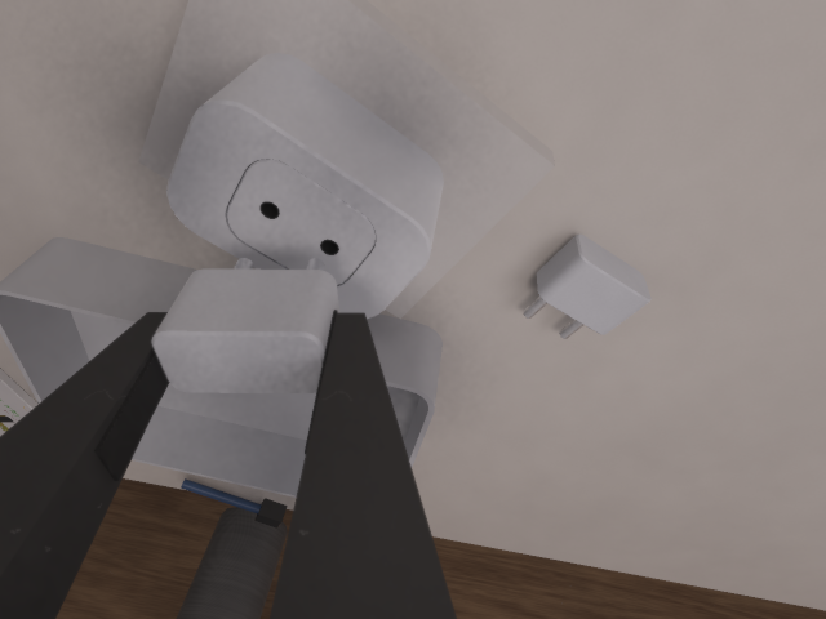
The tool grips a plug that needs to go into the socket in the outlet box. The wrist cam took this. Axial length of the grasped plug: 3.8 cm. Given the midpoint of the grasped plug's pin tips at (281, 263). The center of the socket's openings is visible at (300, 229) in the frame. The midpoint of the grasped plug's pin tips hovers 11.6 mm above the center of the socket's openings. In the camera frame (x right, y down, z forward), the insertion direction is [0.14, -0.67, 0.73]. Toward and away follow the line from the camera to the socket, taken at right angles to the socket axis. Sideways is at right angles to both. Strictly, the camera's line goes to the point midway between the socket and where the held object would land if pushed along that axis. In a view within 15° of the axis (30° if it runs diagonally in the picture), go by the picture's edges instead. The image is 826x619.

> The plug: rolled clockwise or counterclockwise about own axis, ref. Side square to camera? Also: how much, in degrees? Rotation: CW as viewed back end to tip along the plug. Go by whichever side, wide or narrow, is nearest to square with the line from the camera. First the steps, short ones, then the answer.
Across its tip, its midline runs from (237, 263) to (324, 263)
Square to the camera, that would run from (237, 247) to (322, 279)
So it's rolled about 26° counterclockwise
=> 26° counterclockwise
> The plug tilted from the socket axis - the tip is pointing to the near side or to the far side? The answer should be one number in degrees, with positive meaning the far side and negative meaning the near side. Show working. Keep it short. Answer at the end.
If it were straight, the plug would be seen about 43° from end-on
It's seen about 37° from end-on
Its back end leans 43 - 37 = 6° to the near side, so its tip points to the far side
=> 6
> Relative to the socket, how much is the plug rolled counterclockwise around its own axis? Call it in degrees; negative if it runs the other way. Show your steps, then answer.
Across its tip, its midline runs from (237, 263) to (324, 263)
Matched to the socket, that would run from (240, 242) to (319, 283)
So it's rolled about 35° counterclockwise
=> 35
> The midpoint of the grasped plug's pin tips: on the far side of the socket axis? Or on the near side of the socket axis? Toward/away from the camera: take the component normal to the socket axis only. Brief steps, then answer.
Tip at (281, 263), socket at (300, 229)
Gap along the axis ≈ 11.6 mm
Pushed straight in, it lands at (294, 239)
Its miss has a component of 11.7 px to the far side
Scale that way ≈ 2.74 px/mm
Offset = 11.7 / 2.74 = 4.3 mm
=> far side
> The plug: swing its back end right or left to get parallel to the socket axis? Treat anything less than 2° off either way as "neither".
left
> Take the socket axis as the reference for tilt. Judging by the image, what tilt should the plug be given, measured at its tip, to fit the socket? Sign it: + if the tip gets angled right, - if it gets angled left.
5°
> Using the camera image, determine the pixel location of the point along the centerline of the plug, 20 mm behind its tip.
(263, 310)
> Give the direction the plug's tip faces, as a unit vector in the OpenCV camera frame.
[0.00, -0.63, 0.78]
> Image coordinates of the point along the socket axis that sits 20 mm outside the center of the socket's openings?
(276, 273)
